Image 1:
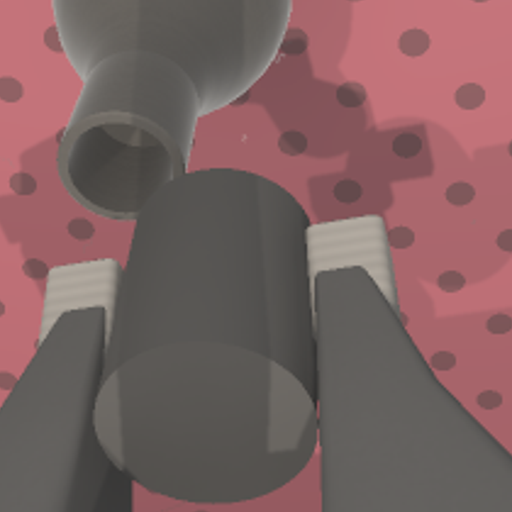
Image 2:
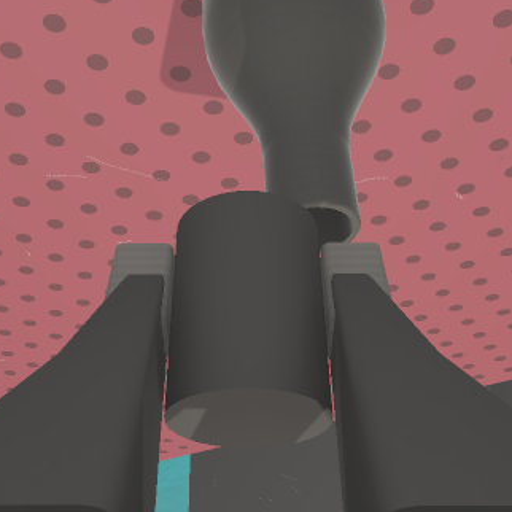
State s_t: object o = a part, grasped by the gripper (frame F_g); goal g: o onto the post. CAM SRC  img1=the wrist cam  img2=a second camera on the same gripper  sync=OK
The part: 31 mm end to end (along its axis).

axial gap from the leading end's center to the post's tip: 7 mm
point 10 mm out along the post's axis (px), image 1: (107,213)

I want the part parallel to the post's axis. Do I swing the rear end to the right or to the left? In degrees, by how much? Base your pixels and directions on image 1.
left, 1 deg
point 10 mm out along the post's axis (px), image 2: (318,278)
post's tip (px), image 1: (120,169)
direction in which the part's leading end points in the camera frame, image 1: [0.06, -0.50, 0.86]
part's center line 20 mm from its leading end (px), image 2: (247,345)
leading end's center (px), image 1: (224,242)

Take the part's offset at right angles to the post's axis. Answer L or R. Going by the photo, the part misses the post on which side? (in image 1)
R

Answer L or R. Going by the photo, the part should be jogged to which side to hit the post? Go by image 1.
L
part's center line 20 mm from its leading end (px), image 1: (213,352)
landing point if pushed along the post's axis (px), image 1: (228,212)
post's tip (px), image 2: (314,230)

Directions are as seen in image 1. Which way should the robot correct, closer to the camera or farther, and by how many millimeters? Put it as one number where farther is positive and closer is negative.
-3 mm

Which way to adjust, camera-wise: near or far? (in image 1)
Near.
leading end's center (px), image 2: (247,232)
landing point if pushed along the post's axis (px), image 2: (246,200)

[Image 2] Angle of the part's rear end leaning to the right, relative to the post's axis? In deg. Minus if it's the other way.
-1
